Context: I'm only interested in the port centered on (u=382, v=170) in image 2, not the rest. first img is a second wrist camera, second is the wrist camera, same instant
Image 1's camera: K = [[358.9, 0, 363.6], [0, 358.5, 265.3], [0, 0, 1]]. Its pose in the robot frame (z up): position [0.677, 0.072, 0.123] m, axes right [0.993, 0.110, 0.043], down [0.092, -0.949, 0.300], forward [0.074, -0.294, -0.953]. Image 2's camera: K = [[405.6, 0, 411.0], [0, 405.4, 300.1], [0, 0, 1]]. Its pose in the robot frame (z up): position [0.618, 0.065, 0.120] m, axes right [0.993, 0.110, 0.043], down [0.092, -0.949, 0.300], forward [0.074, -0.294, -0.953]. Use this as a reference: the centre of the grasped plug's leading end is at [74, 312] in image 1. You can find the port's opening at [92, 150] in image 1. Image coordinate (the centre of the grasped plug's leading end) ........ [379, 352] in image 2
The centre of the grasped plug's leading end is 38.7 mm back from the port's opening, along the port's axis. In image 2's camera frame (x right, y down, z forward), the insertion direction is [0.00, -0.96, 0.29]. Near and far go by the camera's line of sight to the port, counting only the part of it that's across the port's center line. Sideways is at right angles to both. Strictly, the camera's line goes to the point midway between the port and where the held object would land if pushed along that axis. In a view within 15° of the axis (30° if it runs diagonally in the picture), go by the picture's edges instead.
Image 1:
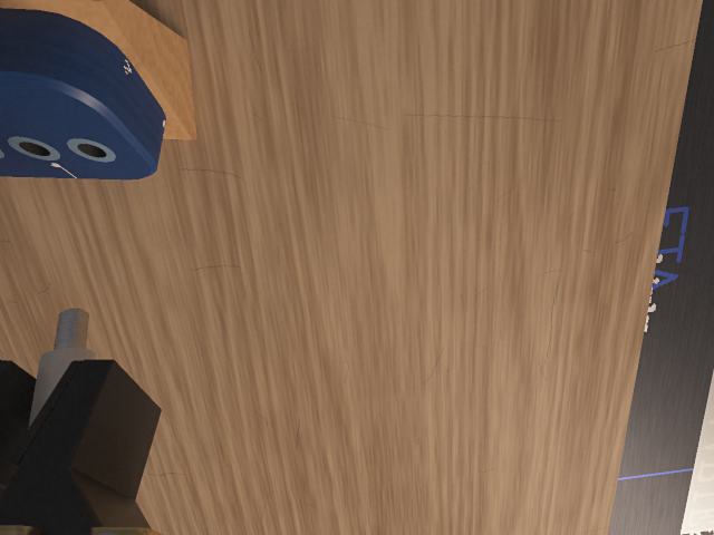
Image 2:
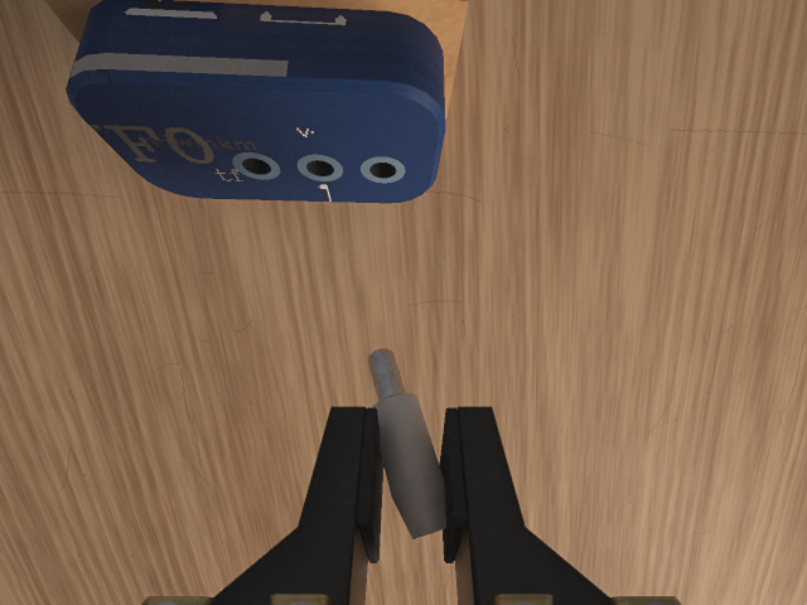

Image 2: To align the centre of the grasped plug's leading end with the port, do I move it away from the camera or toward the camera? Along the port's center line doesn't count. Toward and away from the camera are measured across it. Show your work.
Image 2: leading end at [379, 352], port at [382, 170]
Image 1: leading end at [74, 312], port at [92, 150]
Let g be the gap along the axis, d the offset away from image 2's camera, and s the offset to the right in image 2
s ≈ 0.2 mm
In image 2 it looks 35.6 mm out along the axis: 0.82 g + 0.57 d = 35.6
In image 1 it looks 4.0 mm across the axis (right is positive): 0.6 d + 0.8 s = 4.0
Solving: g = 39.0 mm, d = 6.4 mm
Answer: toward
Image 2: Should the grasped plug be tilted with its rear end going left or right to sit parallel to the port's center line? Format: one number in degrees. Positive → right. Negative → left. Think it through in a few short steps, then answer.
Leading end at [379, 352]
30 mm back along its center line: [424, 510]
If it were straight, that would be at [375, 515]
The difference has a component of 45.9 px right
At about 5.7 px/mm, that's 45.9 / 5.7 = 8.1 mm
Its rear end leans asin(8.1 / 30) = 16° that way, so its leading end points left
Answer: -16
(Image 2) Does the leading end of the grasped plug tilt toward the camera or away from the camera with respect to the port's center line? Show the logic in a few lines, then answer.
If it were straight, the grasped plug would be seen about 81° from end-on
It's seen about 66° from end-on
Its rear end leans 81 - 66 = 15° toward the camera, so its leading end points away from the camera
Answer: away
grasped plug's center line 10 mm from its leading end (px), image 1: [69, 352]
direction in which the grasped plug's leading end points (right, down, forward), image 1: [-0.29, -0.82, 0.49]
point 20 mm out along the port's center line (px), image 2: [381, 255]
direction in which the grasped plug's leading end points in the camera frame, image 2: [-0.29, -0.82, 0.49]
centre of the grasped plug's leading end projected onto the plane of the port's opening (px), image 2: [383, 187]
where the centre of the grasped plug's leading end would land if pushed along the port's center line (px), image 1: [108, 165]
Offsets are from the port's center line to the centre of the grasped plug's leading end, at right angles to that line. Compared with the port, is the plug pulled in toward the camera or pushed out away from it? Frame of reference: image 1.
Pushed out
